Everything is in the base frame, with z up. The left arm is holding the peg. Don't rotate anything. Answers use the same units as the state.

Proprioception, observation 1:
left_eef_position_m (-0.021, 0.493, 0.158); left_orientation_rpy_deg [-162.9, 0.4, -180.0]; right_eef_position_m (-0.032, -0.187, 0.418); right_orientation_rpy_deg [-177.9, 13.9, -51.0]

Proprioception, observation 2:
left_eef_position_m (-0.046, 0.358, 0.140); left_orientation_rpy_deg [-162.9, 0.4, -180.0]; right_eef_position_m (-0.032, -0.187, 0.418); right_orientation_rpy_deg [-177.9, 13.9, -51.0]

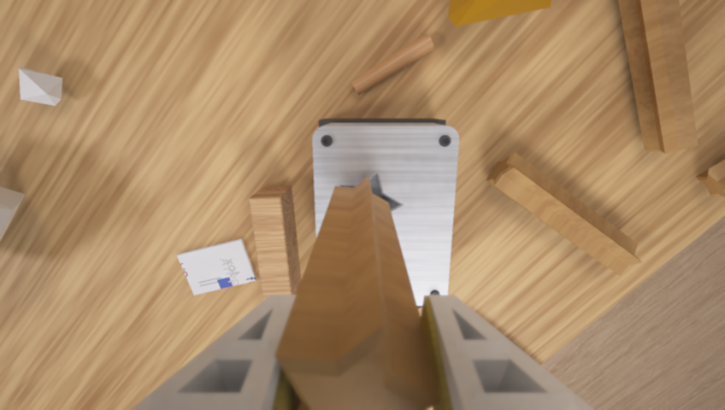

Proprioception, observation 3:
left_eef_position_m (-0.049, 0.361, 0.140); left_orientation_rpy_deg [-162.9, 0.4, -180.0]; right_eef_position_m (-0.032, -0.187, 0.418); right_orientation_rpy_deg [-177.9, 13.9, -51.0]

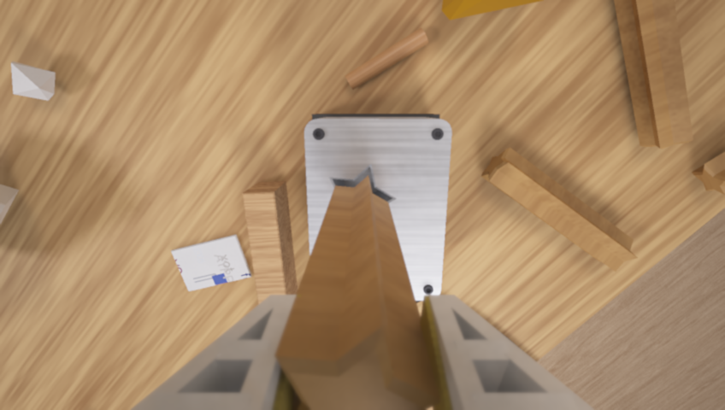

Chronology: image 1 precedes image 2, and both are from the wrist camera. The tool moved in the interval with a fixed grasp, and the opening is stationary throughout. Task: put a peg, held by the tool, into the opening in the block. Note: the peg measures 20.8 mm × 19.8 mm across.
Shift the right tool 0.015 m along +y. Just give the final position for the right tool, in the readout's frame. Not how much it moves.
(-0.032, -0.172, 0.418)
